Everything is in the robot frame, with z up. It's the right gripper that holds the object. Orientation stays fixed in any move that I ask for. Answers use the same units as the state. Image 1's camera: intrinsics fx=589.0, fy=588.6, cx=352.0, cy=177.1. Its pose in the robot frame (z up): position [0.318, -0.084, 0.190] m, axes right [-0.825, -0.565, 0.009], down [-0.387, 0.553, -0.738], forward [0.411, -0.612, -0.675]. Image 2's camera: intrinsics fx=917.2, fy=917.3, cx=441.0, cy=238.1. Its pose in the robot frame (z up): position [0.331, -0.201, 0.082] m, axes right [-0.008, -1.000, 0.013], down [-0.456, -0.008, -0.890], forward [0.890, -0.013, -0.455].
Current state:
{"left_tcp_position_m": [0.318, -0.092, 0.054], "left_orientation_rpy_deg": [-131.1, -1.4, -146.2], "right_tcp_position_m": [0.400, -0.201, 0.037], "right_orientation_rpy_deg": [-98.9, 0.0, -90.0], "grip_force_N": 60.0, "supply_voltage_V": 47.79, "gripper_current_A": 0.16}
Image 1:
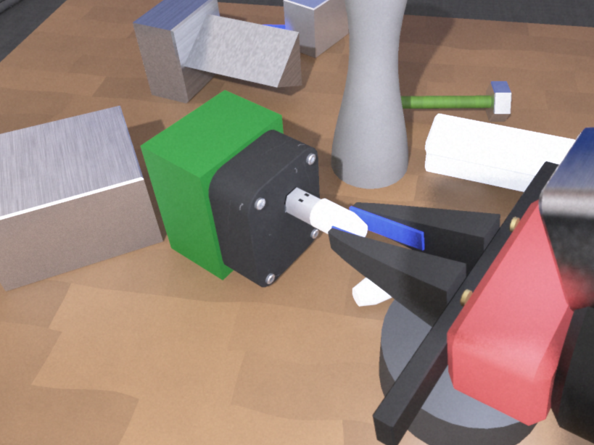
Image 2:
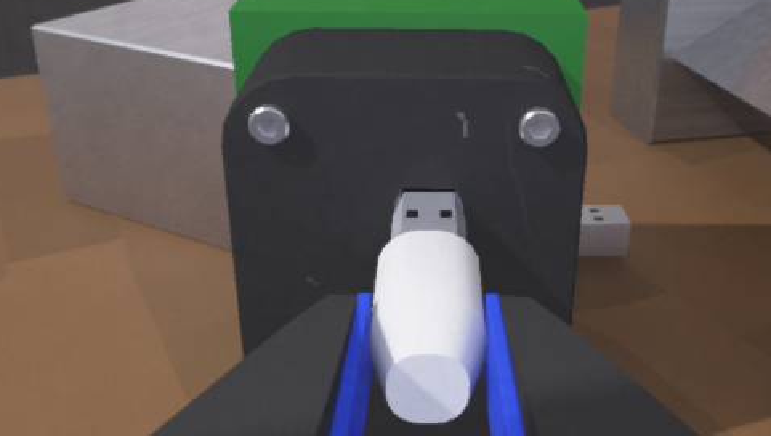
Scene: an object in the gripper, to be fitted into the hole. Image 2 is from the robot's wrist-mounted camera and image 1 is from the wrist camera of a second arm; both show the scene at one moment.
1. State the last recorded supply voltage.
47.79 V
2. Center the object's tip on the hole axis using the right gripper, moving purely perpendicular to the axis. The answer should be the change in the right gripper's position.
[0.000, 0.000, 0.000]
